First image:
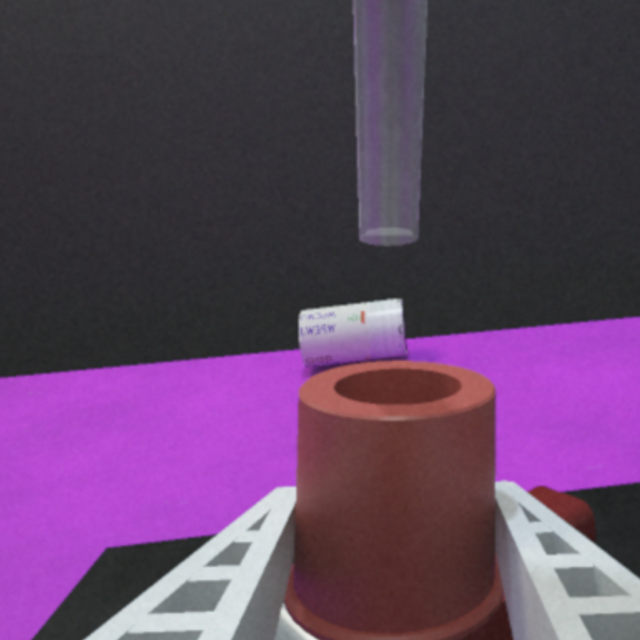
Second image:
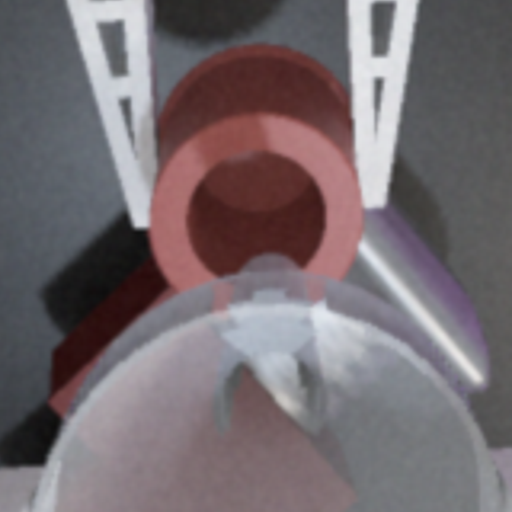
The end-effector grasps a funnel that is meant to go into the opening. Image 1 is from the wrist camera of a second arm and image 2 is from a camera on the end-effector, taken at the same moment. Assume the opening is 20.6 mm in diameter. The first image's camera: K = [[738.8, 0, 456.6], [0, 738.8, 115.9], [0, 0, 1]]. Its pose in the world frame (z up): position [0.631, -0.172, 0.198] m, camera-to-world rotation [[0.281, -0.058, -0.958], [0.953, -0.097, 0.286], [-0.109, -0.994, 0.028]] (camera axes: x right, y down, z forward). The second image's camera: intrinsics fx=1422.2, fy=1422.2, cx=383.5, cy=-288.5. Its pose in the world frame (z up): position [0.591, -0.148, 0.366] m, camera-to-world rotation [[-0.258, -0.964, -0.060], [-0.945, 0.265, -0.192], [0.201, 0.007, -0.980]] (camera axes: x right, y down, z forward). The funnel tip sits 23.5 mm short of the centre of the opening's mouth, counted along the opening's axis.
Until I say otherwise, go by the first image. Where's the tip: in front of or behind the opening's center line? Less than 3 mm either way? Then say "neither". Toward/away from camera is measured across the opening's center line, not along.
neither
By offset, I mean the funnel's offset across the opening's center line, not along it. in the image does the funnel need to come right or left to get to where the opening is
right
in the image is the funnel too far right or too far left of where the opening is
too far left
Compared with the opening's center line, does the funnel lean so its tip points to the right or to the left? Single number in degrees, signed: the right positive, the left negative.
0.5
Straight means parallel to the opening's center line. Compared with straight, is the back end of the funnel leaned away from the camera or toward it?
Toward the camera
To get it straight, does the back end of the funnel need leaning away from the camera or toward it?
Away from the camera
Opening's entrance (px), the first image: (398, 385)
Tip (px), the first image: (388, 237)
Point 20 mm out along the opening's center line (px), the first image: (400, 259)
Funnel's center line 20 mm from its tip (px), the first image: (389, 116)
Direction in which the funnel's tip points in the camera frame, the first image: [-0.02, 1.00, 0.09]
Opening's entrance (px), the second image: (256, 219)
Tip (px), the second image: (270, 291)
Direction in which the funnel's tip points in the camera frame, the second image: [-0.08, 0.12, 0.99]
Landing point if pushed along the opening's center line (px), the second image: (269, 218)
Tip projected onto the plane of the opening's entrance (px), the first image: (386, 385)
